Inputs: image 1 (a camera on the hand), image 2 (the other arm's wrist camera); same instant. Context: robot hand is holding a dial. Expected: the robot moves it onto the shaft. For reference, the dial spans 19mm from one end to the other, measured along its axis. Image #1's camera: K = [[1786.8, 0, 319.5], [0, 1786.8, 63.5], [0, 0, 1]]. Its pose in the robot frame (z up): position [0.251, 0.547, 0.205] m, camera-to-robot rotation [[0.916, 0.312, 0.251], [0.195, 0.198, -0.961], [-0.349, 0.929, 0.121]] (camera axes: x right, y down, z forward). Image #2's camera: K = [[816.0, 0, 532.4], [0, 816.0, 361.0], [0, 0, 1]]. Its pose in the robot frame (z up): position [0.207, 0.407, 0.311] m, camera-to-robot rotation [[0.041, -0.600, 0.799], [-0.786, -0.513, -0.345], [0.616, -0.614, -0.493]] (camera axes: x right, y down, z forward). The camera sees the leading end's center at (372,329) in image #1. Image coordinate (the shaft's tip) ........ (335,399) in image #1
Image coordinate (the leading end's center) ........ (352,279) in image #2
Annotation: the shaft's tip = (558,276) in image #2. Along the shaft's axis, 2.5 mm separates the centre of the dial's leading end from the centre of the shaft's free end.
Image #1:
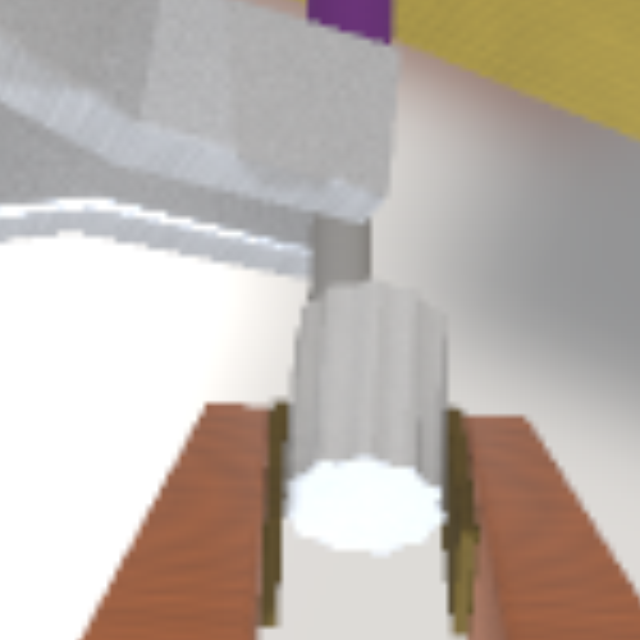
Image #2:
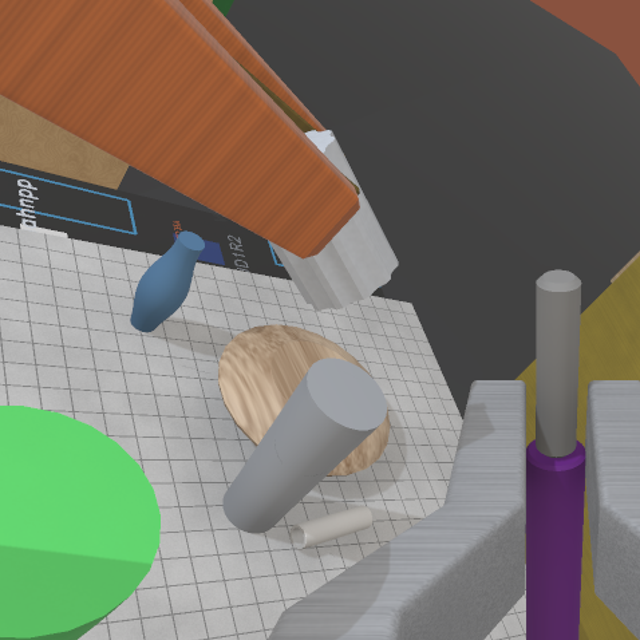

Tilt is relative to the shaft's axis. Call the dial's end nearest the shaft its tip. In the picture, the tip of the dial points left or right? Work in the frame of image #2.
right
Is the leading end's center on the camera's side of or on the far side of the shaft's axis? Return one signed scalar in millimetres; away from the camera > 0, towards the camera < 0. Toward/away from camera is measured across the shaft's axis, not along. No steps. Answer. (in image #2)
-3.9
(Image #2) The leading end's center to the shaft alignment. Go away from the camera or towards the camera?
Away
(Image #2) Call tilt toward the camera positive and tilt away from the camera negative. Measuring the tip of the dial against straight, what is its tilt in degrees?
-6°
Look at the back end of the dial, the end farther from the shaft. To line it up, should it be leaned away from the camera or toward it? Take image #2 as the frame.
Away
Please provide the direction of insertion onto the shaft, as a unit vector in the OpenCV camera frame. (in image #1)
[0.04, -0.88, 0.47]
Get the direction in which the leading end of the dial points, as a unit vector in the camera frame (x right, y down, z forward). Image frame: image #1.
[0.06, -0.67, 0.74]
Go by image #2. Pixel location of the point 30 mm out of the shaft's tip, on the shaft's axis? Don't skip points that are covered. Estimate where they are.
(562,67)
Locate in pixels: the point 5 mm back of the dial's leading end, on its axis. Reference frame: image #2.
(335,250)
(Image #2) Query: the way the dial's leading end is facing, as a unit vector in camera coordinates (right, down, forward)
[0.32, 0.74, 0.59]
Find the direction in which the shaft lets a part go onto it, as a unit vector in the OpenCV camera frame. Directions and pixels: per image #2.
[0.00, 0.87, 0.50]
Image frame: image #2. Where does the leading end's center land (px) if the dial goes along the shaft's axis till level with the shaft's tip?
(354,296)
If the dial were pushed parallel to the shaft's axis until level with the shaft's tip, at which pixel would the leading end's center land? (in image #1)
(373,304)
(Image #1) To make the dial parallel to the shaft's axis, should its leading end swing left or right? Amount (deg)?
1° left
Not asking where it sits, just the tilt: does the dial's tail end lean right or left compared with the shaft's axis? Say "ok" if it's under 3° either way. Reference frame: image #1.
ok
